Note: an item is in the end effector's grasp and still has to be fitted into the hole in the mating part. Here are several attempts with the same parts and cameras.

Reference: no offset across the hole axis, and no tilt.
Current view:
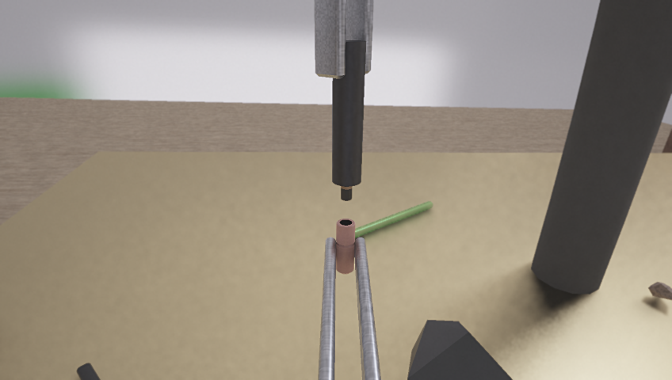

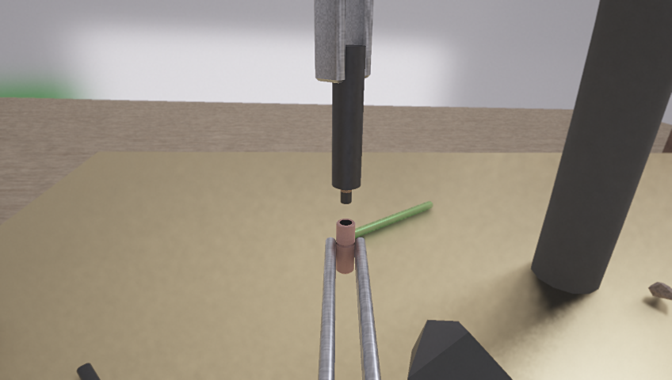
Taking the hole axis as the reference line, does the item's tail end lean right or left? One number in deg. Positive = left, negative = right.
0
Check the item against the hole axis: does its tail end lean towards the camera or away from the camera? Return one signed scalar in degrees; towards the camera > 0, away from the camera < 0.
0
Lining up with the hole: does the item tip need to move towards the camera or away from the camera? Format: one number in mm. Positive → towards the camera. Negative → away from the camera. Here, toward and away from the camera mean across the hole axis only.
0.1

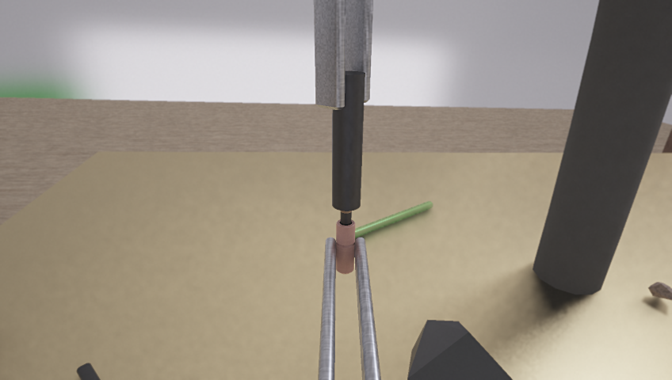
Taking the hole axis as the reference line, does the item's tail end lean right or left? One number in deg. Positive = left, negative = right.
0
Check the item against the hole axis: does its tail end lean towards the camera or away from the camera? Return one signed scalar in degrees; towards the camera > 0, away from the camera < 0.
0
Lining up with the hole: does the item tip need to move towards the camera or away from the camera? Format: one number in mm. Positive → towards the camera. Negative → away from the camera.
0.1

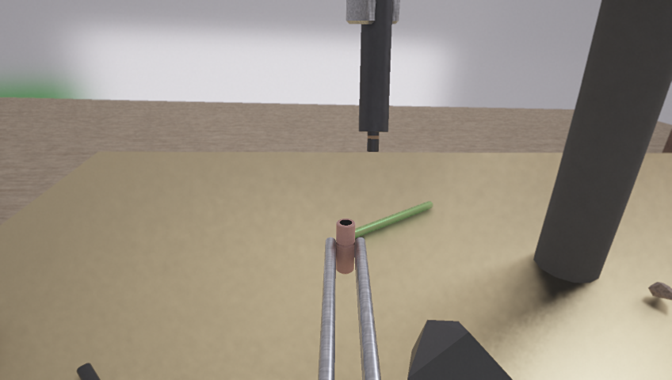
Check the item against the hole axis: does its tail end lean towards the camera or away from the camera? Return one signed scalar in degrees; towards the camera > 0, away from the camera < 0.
-16
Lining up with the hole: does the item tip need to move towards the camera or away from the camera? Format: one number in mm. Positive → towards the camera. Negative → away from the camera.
3.6

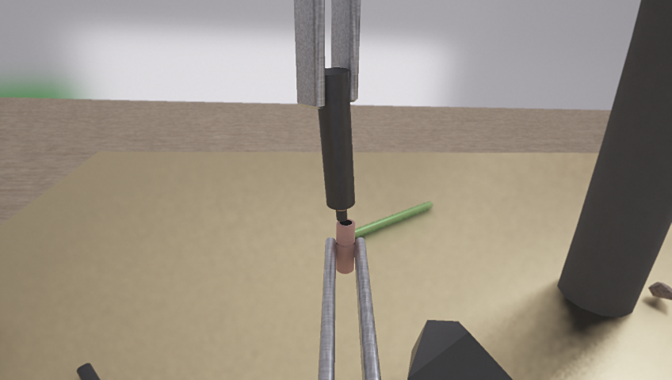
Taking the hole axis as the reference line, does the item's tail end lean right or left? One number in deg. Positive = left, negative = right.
4
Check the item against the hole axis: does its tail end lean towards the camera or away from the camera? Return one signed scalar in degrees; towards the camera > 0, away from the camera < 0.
6
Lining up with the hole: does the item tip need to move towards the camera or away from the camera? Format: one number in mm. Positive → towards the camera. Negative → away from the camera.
-0.6

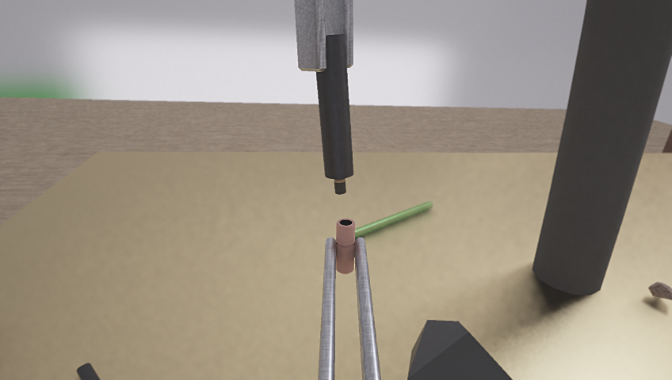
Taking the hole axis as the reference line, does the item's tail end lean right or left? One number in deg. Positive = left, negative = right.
5
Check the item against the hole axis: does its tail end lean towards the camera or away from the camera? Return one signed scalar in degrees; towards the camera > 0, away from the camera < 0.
-3
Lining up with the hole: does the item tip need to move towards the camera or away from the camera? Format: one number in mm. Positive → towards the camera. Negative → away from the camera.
1.8

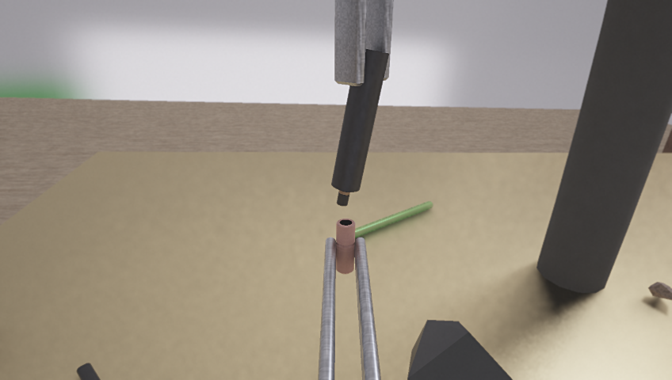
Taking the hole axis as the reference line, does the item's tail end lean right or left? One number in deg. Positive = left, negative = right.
-10
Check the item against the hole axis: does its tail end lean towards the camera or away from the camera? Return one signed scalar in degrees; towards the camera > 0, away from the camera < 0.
-2
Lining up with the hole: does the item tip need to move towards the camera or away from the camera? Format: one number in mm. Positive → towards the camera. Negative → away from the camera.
-0.4

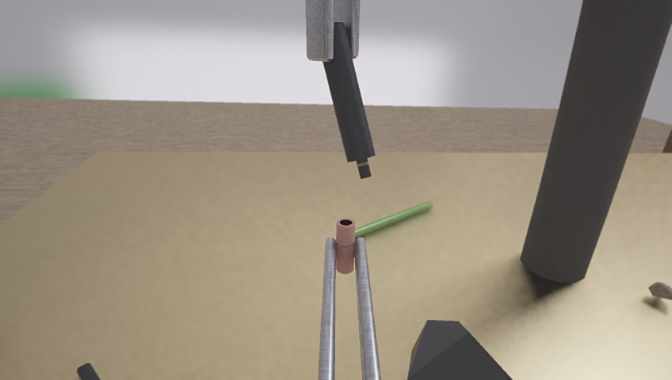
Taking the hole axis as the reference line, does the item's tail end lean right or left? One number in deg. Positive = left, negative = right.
15
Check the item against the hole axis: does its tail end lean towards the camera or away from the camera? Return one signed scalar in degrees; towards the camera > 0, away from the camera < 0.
-16
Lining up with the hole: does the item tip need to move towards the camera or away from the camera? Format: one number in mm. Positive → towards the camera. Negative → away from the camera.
3.5
